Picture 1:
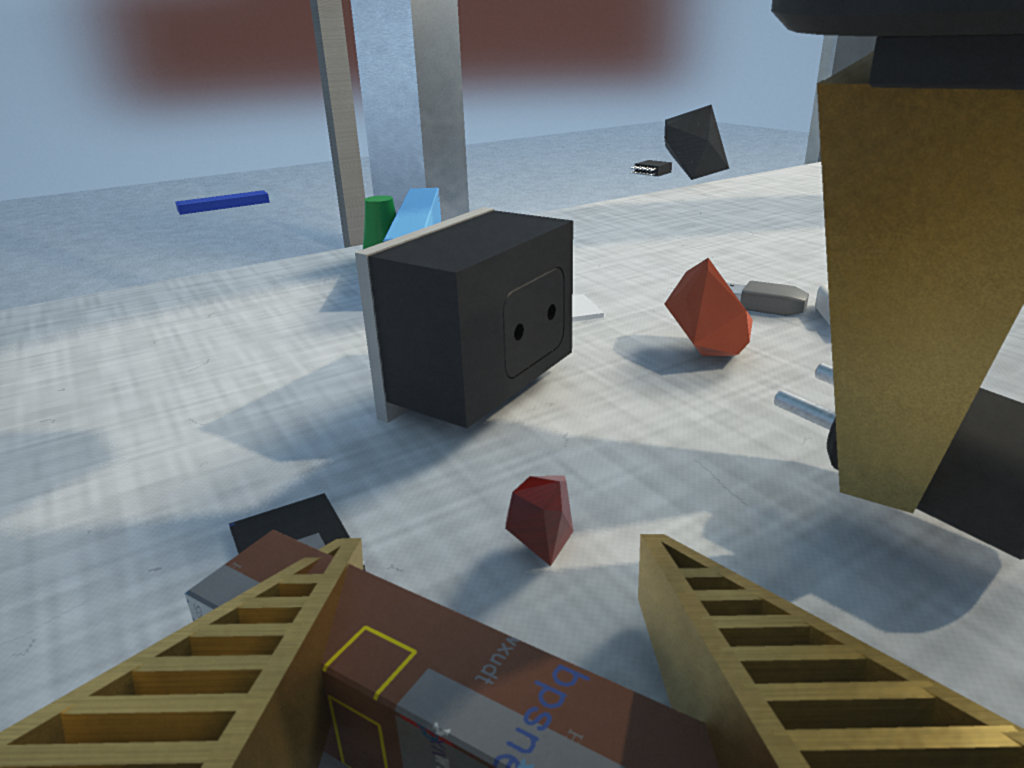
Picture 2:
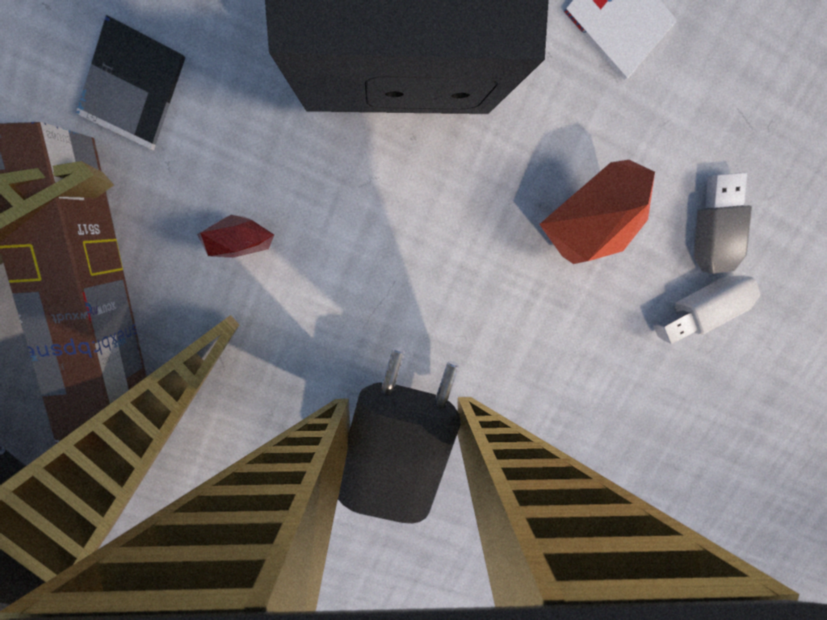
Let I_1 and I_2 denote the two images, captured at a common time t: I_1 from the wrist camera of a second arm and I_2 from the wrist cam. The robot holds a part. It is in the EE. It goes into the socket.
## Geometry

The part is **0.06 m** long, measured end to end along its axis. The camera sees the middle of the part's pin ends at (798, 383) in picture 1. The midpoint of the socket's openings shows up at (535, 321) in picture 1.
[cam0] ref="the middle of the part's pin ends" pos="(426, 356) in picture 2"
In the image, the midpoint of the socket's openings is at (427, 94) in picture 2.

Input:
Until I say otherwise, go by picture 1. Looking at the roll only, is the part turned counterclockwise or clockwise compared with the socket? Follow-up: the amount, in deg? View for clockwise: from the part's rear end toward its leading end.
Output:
Counterclockwise, 4°
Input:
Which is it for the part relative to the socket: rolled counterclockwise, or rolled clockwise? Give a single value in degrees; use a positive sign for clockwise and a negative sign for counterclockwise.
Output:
-4
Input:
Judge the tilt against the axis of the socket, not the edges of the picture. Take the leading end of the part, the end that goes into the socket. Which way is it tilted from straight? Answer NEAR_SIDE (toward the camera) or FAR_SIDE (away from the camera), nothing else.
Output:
FAR_SIDE
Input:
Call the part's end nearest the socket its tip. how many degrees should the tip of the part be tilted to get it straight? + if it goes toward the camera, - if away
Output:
+12°
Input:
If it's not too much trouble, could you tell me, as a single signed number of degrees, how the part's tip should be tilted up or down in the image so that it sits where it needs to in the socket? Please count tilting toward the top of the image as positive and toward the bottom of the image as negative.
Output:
-10°
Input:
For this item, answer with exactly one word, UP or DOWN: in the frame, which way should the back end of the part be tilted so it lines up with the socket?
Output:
UP
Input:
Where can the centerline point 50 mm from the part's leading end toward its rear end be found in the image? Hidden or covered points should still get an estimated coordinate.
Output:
(1017, 475)
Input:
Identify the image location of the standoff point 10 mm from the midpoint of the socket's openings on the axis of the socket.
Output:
(563, 327)
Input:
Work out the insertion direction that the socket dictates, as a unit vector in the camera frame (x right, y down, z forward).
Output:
[-0.83, -0.23, 0.51]
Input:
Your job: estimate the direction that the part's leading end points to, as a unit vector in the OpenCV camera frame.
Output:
[-0.65, -0.39, 0.66]
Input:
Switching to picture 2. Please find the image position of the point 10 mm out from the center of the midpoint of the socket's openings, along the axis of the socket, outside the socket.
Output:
(427, 132)
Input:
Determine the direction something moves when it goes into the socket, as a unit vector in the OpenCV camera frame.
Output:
[-0.01, -0.97, -0.23]
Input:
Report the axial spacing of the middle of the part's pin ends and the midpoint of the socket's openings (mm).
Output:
79.0 mm
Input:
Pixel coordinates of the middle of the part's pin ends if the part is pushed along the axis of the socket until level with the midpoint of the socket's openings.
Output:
(427, 96)
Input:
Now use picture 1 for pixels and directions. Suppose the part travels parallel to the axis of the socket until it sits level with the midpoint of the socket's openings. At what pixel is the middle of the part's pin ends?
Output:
(535, 324)
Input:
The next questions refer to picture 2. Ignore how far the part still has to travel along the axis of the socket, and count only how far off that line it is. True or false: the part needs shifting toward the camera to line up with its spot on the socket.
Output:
True
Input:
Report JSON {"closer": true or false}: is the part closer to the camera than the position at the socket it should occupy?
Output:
{"closer": false}
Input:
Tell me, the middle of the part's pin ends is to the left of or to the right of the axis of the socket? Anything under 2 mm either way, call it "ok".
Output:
ok
